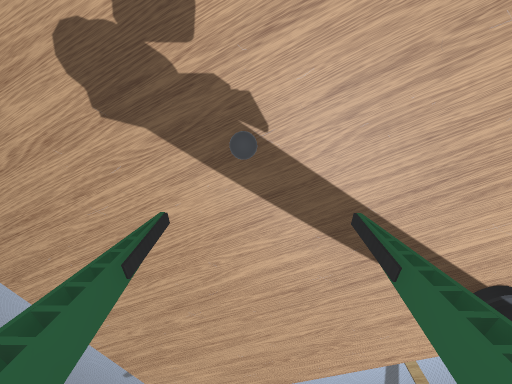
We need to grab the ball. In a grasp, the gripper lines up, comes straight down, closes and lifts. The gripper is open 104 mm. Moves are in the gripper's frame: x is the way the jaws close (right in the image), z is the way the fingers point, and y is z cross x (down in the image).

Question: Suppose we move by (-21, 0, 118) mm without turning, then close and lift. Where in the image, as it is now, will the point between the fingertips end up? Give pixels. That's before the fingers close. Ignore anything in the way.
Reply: (240, 159)

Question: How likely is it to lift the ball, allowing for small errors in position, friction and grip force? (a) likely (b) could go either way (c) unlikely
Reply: c
